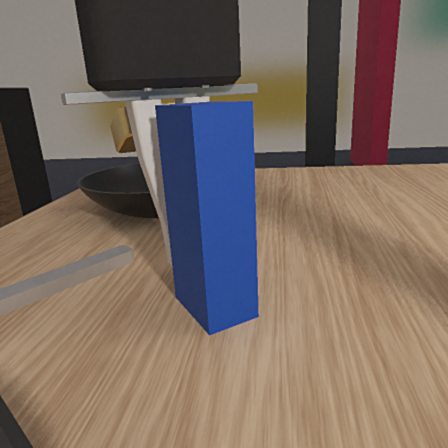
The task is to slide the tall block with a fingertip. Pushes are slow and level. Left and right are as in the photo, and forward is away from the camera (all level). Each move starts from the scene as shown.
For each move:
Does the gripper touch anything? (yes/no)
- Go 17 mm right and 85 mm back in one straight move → yes
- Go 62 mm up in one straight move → no
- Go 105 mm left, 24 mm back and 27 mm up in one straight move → no
